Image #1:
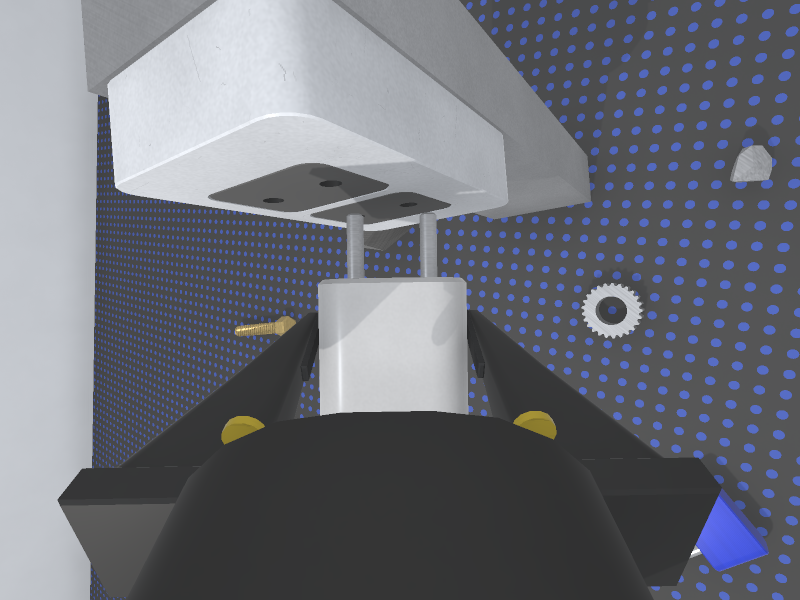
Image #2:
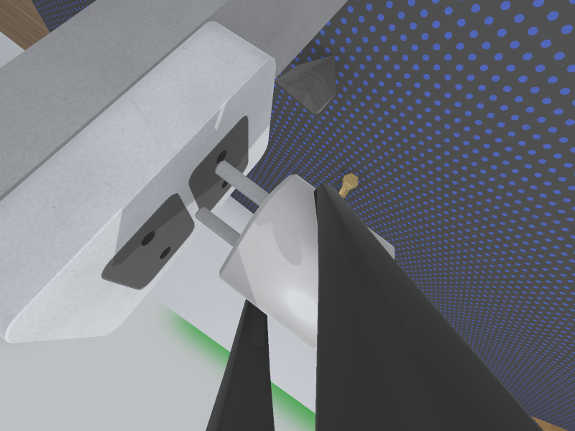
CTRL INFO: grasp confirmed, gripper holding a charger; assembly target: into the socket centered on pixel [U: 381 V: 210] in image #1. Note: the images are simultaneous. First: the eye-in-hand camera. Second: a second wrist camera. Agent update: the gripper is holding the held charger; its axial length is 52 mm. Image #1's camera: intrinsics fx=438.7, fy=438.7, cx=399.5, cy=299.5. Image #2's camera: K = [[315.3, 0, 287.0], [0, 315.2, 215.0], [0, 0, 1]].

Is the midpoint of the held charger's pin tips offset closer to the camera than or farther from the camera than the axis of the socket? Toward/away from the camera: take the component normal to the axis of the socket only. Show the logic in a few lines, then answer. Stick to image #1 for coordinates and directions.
Image #1: tip at (391, 214), socket at (381, 210)
Image #2: tip at (208, 190), socket at (224, 170)
Let g be the gap along the axis, d the offset away from image #1's camera, and s the offset to the right in image #1
s ≈ 2.6 mm
In image #1 it looks 1.0 mm out along the axis: 0.98 g + 0.21 d = 1.0
In image #2 it looks 7.3 mm across the axis (down is positive): -0.59 d - 0.81 s = 7.3
Solving: g = 4.4 mm, d = -15.9 mm
Answer: Closer
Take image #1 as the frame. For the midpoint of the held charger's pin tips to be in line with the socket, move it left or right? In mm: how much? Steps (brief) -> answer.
Tip at (391, 214), socket at (381, 210)
Gap along the axis ≈ 4.5 mm
Pushed straight in, it lands at (390, 197)
Its miss has a component of 9.5 px right
Scale that way ≈ 3.59 px/mm
Offset = 9.5 / 3.59 = 2.6 mm
Answer: 2.6 mm left
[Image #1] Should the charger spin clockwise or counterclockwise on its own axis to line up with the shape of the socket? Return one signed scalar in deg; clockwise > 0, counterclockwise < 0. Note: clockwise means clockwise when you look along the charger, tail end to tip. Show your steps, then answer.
Across its tip, its midline runs from (346, 214) to (436, 213)
Matched to the socket, that would run from (356, 219) to (430, 208)
So it's rolled about 34° clockwise
Answer: -34
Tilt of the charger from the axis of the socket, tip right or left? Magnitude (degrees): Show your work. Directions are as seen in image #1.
Tip at (391, 214)
50 mm back along its center line: (394, 406)
If it were straight, that would be at (406, 406)
The difference has a component of 12.5 px left
At about 3.85 px/mm, that's 12.5 / 3.85 = 3.2 mm
Its tail end leans asin(3.2 / 50) = 4° that way, so its tip points right
Answer: 4° right
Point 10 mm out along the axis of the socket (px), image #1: (384, 244)
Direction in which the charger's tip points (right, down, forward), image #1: [-0.02, -1.00, 0.00]
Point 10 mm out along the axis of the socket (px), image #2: (247, 187)
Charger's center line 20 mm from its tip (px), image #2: (262, 231)
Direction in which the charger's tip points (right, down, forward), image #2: [-0.80, -0.60, 0.05]
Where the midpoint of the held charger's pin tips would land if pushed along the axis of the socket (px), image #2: (196, 181)
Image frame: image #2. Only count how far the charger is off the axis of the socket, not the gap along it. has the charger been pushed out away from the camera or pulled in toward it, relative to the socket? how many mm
pulled in toward the camera, 14.2 mm
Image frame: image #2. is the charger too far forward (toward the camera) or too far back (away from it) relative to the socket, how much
too far forward, 14.2 mm
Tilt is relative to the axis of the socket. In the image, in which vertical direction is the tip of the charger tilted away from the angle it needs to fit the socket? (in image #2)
Up
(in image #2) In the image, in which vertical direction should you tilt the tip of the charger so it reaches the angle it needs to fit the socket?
Down
